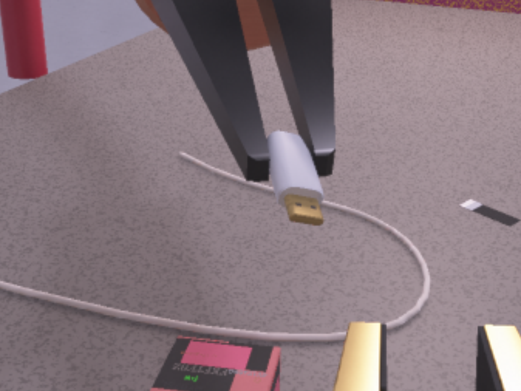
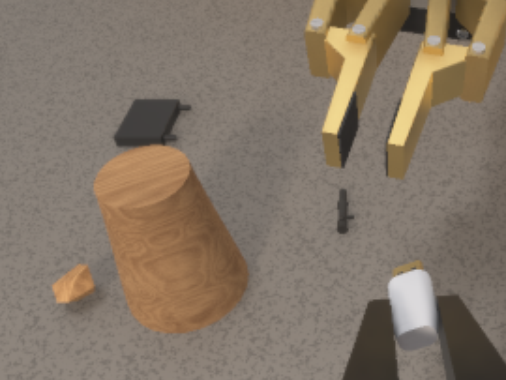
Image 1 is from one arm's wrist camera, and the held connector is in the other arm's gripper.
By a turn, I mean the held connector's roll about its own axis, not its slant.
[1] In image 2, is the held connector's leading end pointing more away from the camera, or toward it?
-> Away
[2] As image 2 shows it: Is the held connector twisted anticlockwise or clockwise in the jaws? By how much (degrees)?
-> Anticlockwise, 19 deg
